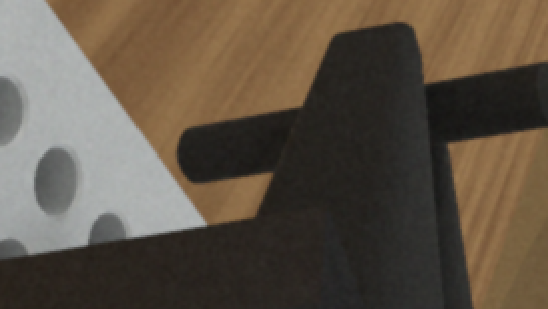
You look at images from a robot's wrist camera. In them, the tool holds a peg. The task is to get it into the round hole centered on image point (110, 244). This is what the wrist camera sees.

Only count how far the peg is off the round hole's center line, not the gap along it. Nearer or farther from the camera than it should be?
nearer
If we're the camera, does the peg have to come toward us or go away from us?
away from us
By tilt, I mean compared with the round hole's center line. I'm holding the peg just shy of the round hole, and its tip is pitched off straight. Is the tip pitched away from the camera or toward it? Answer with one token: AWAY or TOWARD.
AWAY
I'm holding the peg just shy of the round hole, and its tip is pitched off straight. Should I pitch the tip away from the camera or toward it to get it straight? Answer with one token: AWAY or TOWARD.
TOWARD
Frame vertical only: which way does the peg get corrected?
Toward the bottom
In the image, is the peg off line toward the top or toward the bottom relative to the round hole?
Toward the top
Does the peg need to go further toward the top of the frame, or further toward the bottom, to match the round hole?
Further toward the bottom
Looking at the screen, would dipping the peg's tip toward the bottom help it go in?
No
